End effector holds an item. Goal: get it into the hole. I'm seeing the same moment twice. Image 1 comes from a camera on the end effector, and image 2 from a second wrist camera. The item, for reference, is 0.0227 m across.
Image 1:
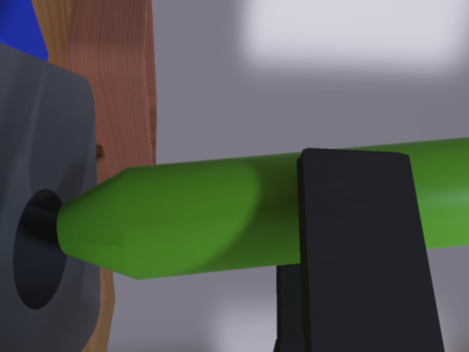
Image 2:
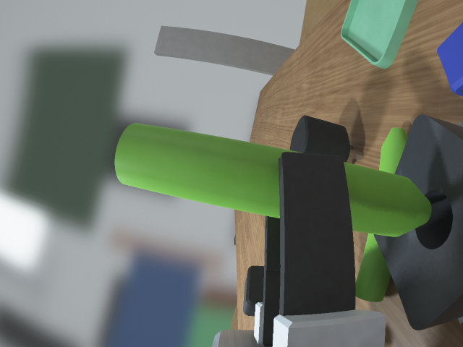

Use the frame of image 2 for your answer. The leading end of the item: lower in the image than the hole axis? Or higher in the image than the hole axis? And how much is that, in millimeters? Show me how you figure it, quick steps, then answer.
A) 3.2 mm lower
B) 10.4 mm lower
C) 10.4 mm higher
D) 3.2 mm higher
Tip at (423, 211), hole at (432, 219)
Gap along the axis ≈ 3.9 mm
Pushed straight in, it lands at (429, 211)
Its miss has a component of 8.0 px toward the top of the picture
Scale that way ≈ 2.52 px/mm
Offset = 8.0 / 2.52 = 3.2 mm
So: D

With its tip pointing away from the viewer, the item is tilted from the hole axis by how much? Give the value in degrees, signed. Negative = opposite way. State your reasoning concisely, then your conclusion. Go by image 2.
Tip at (423, 211)
50 mm back along its center line: (310, 189)
If it were straight, that would be at (309, 205)
The difference has a component of 1.6 px away from the viewer
At about 0.89 px/mm, that's 1.6 / 0.89 = 1.8 mm
Its tail end leans asin(1.8 / 50) = 2° that way, so its tip points toward the viewer
So: -2

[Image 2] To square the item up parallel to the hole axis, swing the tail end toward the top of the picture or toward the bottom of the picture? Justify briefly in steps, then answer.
Tip at (423, 211)
50 mm back along its center line: (310, 189)
If it were straight, that would be at (309, 205)
The difference has a component of 16.5 px toward the top of the picture
At about 3.03 px/mm, that's 16.5 / 3.03 = 5.4 mm
Its tail end leans asin(5.4 / 50) = 6° that way, so its tip points toward the bottom of the picture
So: down
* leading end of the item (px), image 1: (66, 229)
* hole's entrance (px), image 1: (44, 247)
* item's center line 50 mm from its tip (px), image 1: (311, 205)
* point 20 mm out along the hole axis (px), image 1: (145, 248)
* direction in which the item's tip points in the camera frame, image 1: [-0.99, 0.09, -0.06]
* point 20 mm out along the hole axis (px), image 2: (396, 219)
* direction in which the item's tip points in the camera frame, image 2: [0.98, 0.19, -0.08]
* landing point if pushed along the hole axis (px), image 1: (47, 229)
